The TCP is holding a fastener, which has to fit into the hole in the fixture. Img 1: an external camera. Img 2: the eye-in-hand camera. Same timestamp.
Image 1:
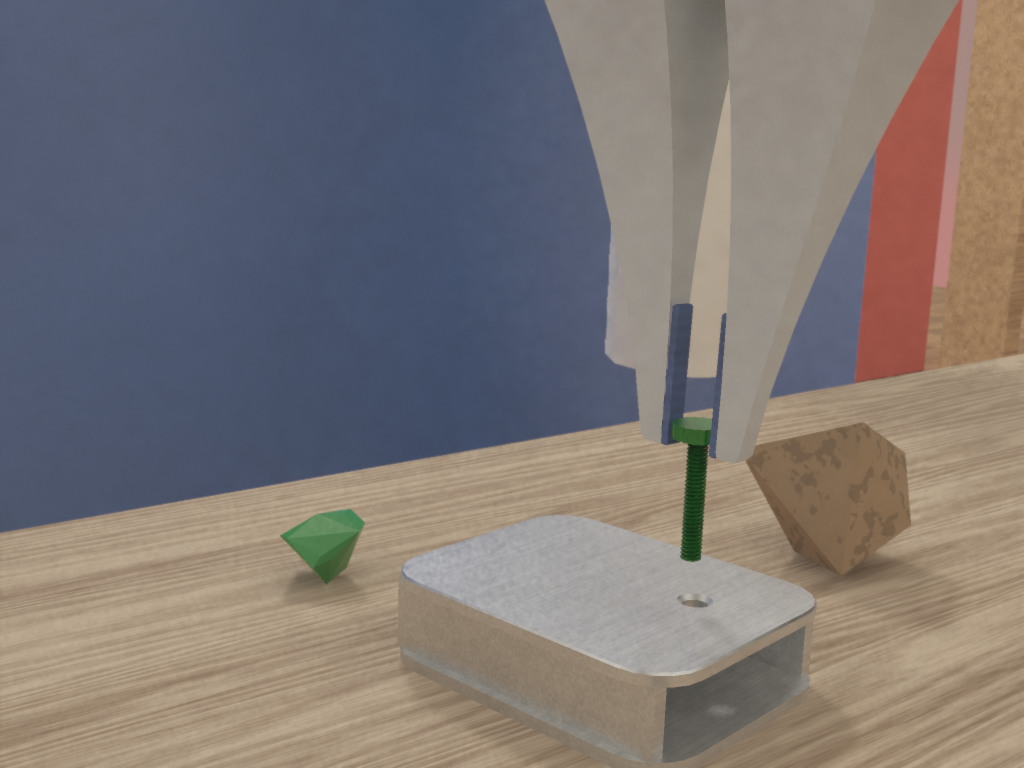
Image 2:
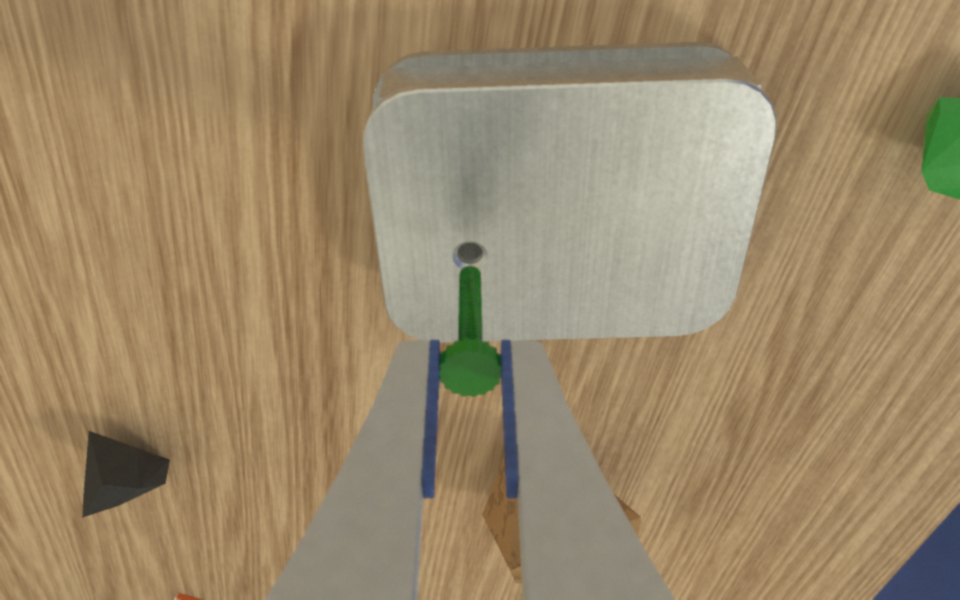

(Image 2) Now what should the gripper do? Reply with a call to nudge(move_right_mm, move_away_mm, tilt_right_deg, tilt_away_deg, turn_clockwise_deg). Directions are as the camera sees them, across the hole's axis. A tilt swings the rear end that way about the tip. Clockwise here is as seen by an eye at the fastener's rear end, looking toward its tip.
nudge(0.0, 2.3, 0, 0, 0)
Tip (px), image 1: (690, 558)
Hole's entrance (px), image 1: (695, 600)
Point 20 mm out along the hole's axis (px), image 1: (702, 498)
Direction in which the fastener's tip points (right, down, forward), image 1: [-0.03, 0.97, 0.22]
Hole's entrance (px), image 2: (470, 256)
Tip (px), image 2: (470, 273)
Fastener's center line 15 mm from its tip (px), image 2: (470, 328)
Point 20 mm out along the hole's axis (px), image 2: (470, 323)
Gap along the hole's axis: 8.9 mm
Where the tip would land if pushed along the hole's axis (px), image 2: (470, 246)
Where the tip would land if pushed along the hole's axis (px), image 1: (687, 603)
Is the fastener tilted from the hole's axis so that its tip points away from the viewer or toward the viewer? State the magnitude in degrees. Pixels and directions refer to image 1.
0°
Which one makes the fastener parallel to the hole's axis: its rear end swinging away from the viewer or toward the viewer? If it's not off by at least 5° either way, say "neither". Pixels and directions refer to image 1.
neither
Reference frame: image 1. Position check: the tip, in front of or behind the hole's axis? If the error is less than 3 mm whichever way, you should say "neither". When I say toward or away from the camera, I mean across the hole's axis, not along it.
neither
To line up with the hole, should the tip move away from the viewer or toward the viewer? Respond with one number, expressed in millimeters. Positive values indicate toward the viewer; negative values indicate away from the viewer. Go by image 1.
-1.9
